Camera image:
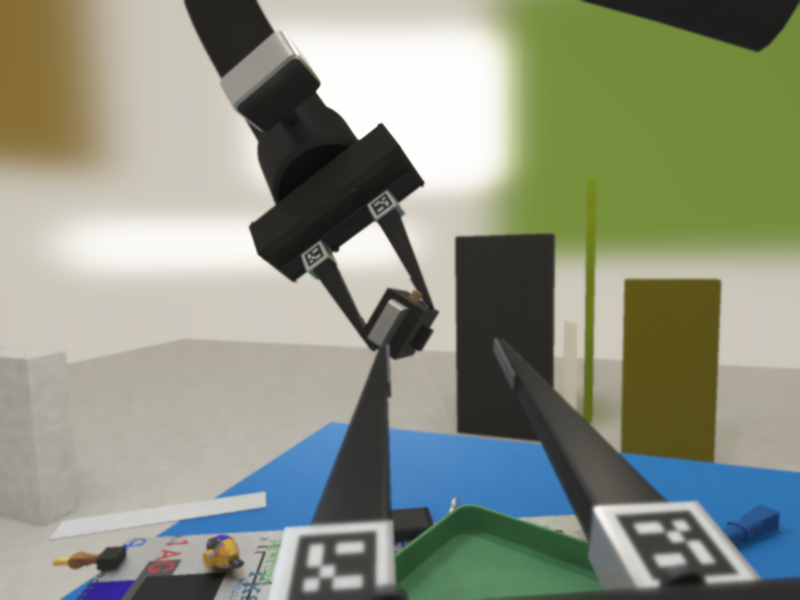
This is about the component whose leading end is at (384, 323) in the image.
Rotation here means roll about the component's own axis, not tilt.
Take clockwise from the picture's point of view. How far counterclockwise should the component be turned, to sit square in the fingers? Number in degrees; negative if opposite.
-23
